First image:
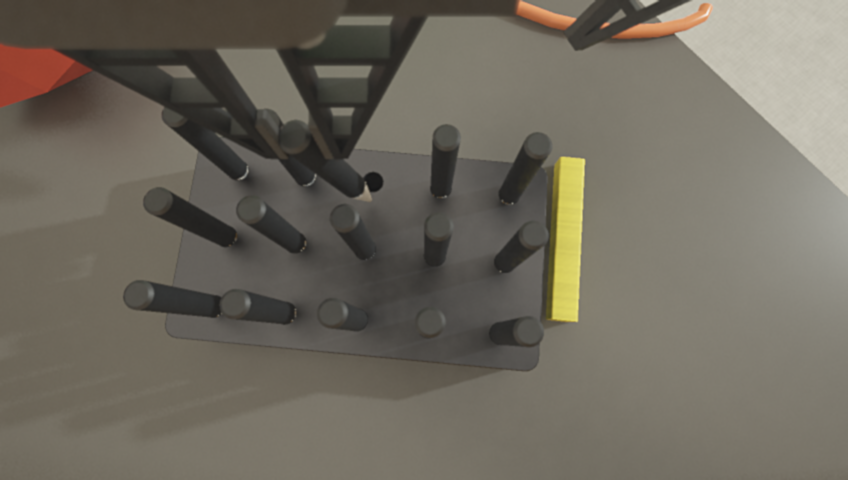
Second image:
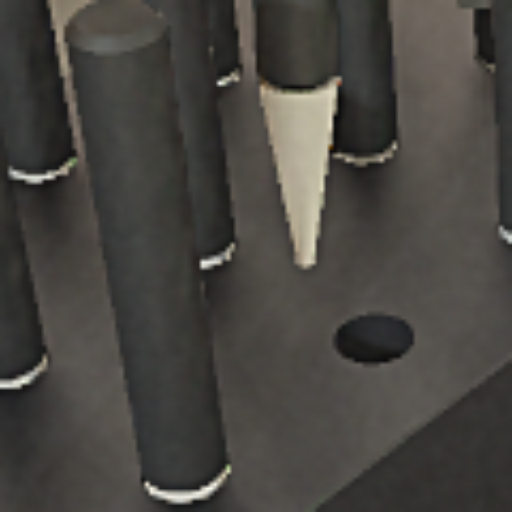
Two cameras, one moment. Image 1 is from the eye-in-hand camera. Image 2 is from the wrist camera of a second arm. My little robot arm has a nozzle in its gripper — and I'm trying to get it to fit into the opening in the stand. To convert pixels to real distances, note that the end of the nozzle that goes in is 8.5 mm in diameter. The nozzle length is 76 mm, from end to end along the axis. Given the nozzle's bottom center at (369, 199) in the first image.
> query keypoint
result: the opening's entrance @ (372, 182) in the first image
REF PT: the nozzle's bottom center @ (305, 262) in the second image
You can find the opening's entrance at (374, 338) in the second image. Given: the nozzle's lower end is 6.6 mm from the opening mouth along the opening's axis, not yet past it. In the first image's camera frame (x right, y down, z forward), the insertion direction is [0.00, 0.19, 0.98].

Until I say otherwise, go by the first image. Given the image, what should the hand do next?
Swing the nozzle's top 9° right, pivoting on its bottom. Move the nozzle 4 mm right and 9 mm to the far side. Then slide it straight in.
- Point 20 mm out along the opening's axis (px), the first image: (367, 165)
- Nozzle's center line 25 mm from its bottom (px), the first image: (351, 184)
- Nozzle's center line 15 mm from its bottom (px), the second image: (300, 140)
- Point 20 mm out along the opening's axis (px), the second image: (363, 191)
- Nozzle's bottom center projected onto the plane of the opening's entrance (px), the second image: (310, 308)
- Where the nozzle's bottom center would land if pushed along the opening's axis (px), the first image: (371, 204)
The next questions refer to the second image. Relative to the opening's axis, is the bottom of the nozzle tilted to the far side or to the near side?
Near side
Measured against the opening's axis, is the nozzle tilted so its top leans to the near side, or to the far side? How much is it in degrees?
Far side, 9°
